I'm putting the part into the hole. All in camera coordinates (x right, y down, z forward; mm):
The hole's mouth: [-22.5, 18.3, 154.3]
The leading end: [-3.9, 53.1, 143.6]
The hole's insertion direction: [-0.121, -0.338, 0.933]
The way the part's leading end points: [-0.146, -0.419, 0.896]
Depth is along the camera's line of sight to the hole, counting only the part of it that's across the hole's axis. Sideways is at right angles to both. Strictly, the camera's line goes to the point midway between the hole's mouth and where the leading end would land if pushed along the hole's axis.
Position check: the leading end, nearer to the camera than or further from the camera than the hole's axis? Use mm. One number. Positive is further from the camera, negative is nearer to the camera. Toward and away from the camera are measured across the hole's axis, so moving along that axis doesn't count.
29.5
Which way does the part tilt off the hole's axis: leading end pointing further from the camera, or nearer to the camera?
nearer
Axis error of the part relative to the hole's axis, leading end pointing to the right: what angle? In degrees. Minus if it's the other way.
-1
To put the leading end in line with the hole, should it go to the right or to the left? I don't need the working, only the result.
left
